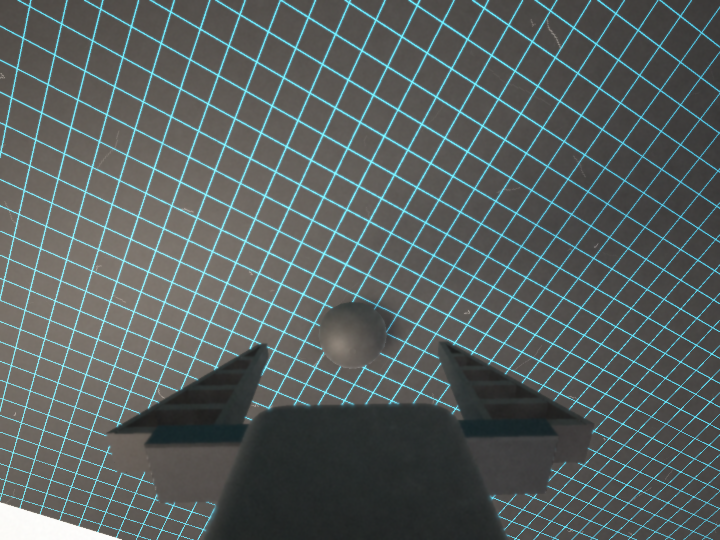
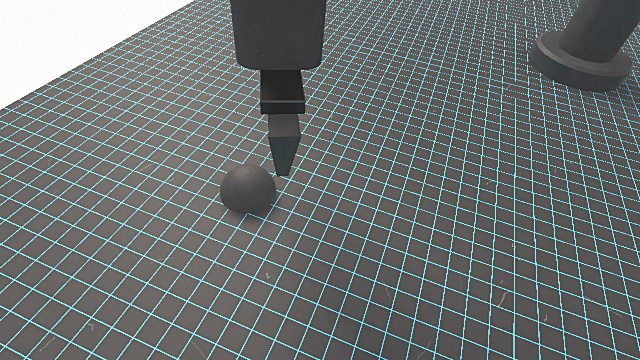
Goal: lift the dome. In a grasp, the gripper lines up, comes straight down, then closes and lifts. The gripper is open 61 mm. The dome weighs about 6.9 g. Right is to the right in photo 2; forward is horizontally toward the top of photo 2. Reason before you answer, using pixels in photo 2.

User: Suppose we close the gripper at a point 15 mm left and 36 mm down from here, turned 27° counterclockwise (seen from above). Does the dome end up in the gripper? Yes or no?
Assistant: Open fingertips: (234, 145) and (280, 208)
Their height above the table: 14 mm
Way in: clear.
The fingers overlap it by 4 mm from their tips.
They meet a corner or a slope.
That's too steep for friction to hold.
Answer: No
